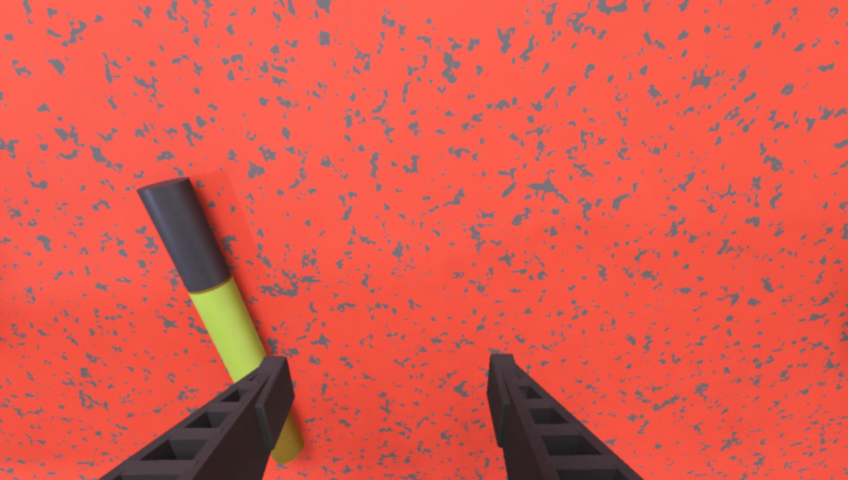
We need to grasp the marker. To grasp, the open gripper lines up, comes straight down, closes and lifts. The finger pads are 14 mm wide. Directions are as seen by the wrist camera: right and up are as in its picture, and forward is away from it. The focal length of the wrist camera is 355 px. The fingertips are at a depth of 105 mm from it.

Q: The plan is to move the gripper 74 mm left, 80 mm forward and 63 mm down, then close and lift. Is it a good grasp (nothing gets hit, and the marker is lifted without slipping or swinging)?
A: Yes.

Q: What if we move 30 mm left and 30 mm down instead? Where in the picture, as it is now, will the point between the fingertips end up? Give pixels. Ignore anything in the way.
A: [289, 476]

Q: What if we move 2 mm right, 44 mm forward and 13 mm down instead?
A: [404, 366]

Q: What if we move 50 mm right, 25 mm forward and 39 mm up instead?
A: [532, 243]

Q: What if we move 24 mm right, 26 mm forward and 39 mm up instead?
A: [460, 242]

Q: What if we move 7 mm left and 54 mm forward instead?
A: [386, 329]

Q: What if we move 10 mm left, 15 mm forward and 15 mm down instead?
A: [364, 403]

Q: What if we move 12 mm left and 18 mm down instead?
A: [350, 435]
